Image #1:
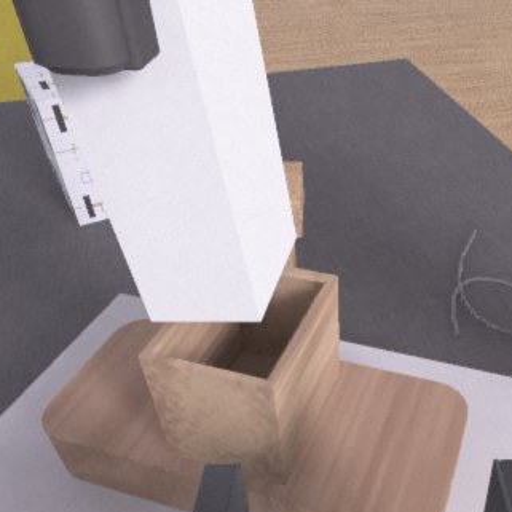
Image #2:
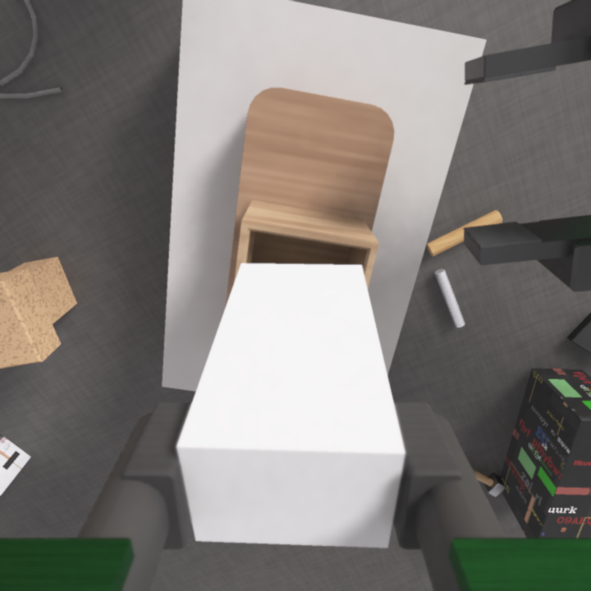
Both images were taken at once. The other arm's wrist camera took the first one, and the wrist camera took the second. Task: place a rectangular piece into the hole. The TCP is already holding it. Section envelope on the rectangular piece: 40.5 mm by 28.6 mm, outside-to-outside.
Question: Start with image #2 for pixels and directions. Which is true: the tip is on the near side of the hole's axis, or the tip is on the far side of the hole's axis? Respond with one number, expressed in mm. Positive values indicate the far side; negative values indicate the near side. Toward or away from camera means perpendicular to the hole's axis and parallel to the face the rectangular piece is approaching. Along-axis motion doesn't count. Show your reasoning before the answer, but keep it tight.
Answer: Image #2: tip at (301, 301), hole at (301, 281)
Image #1: tip at (229, 276), hole at (245, 313)
Let g be the gap along the axis, d the offset away from image #2's camera, and s the offset to the right in image #2
s ≈ -0.6 mm
In image #2 it looks 7.1 mm out along the axis: 0.35 g + 0.94 d + 0.01 s = 7.1
In image #1 it looks 10.4 mm out along the axis: 0.79 g + 0.2 d - 0.59 s = 10.4
Solving: g = 11.9 mm, d = 3.1 mm
Final answer: 3.1

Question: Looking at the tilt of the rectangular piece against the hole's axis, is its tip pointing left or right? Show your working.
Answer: Tip at (301, 301)
50 mm back along its center line: (295, 401)
If it were straight, that would be at (303, 382)
The difference has a component of 8.8 px left
At about 4.04 px/mm, that's 8.8 / 4.04 = 2.2 mm
Its tail end leans asin(2.2 / 50) = 3° that way, so its tip points right
Final answer: right

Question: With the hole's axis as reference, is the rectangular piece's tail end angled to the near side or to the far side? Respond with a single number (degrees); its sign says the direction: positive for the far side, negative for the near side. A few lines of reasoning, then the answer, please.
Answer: If it were straight, the rectangular piece would be seen about 23° from end-on
It's seen about 30° from end-on
Its tail end leans 30 - 23 = 7° to the far side, so its tip points to the near side
Final answer: 7

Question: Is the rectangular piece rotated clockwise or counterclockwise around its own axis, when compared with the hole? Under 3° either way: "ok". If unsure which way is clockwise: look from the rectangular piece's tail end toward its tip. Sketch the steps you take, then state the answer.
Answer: Across its tip, its midline runs from (244, 300) to (358, 302)
Matched to the hole, that would run from (244, 292) to (357, 310)
So it's rolled about 9° counterclockwise
Final answer: counterclockwise

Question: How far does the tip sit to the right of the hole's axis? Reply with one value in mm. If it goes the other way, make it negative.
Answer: -0.6

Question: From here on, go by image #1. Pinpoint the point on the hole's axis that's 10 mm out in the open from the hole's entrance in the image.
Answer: (240, 284)

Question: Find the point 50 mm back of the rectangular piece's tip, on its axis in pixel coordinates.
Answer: (172, 76)

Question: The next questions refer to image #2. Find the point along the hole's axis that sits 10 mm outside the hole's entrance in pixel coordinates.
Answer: (302, 291)

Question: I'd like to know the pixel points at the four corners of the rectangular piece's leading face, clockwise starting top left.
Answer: (241, 263), (361, 265), (355, 335), (246, 333)

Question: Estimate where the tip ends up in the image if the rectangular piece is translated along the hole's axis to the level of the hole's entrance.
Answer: (300, 288)

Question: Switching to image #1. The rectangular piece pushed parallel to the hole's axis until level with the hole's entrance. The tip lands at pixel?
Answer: (235, 311)
